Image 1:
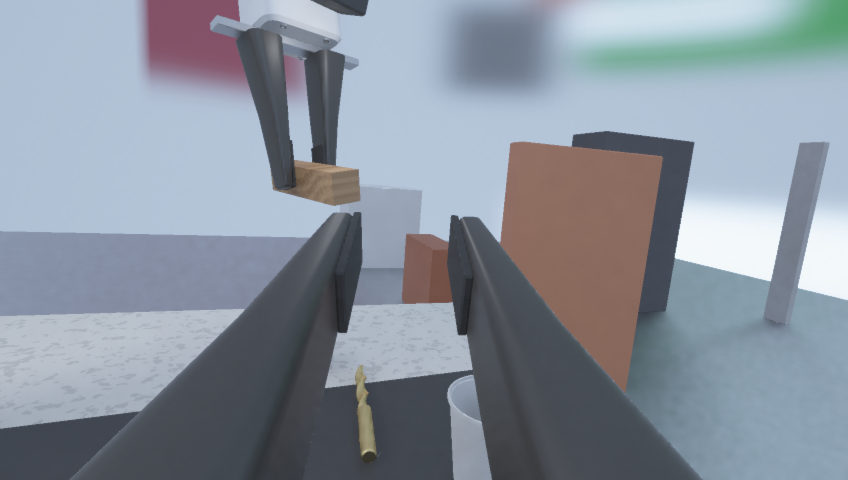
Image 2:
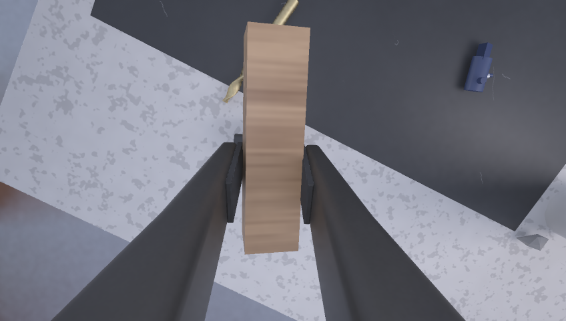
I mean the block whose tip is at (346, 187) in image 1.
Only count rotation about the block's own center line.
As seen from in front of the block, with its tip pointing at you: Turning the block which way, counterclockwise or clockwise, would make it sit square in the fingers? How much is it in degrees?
9° clockwise
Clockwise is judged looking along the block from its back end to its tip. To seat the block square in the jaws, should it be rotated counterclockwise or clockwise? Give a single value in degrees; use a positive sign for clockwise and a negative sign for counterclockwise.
-9
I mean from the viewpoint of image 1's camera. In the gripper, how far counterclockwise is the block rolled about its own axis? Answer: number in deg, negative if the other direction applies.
9
